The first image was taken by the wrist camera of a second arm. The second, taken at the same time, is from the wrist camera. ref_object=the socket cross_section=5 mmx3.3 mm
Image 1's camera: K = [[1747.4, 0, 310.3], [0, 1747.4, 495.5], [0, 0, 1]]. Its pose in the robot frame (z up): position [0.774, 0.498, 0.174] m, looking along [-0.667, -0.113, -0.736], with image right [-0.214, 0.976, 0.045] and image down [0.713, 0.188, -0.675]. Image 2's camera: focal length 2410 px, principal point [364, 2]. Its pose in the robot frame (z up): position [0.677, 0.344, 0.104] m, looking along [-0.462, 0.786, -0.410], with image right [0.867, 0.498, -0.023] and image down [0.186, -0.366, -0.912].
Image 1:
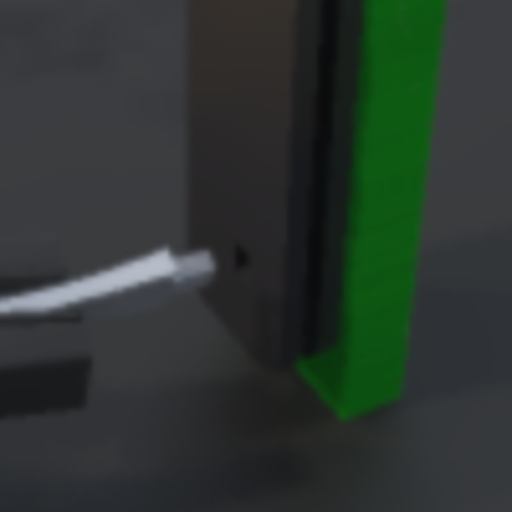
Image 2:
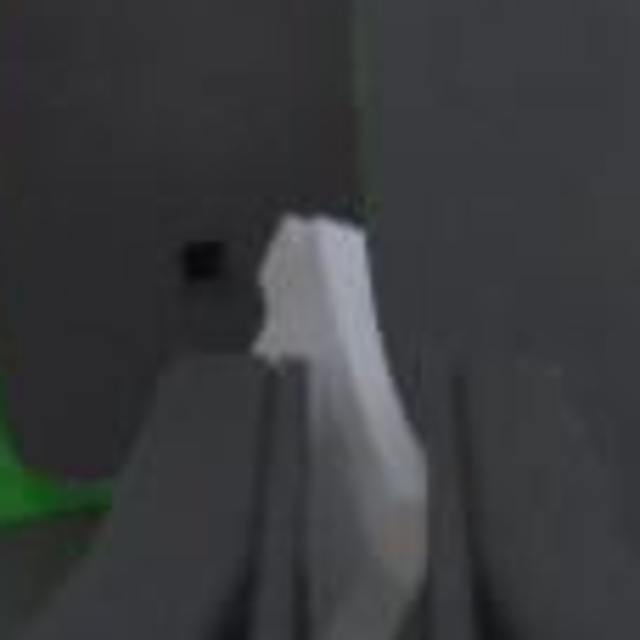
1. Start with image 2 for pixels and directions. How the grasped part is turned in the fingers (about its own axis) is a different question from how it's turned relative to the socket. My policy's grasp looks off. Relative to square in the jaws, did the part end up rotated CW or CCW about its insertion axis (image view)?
CW

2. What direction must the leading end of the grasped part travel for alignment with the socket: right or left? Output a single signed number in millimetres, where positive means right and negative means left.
-5.6

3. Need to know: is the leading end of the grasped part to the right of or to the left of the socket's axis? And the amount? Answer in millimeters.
right, 5.6 mm

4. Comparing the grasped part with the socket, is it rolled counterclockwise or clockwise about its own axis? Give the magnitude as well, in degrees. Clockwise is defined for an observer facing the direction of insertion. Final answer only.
clockwise, 25 deg

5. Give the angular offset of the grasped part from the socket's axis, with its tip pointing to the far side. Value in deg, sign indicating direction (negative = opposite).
2

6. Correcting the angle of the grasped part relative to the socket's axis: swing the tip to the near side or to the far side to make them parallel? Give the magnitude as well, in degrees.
near side, 2 deg

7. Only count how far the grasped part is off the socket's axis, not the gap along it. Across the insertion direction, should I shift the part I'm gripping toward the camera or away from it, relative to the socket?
I should shift it away from the camera.

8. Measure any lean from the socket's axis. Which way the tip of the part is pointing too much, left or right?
It points too much to the right.

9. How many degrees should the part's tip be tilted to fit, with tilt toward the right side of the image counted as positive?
-5°

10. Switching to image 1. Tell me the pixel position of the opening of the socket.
[241, 262]

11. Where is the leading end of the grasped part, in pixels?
[209, 267]

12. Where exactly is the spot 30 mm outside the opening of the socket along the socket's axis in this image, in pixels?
[38, 337]

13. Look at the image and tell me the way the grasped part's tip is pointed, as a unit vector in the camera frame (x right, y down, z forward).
[0.89, -0.30, 0.34]

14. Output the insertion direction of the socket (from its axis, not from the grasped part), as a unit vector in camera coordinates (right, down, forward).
[0.84, -0.37, 0.39]

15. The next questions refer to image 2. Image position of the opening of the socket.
[207, 274]

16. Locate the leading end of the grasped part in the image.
[292, 248]

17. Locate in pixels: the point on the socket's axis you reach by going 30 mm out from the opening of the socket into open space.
[316, 543]

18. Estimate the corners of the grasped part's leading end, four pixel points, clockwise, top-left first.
[285, 213], [325, 225], [298, 283], [258, 271]

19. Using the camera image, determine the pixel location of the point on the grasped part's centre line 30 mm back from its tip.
[368, 533]

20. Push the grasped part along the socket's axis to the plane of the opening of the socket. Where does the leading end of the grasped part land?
[266, 193]

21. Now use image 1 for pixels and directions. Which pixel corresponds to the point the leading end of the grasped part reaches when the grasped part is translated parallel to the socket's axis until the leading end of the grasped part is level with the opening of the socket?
[258, 249]
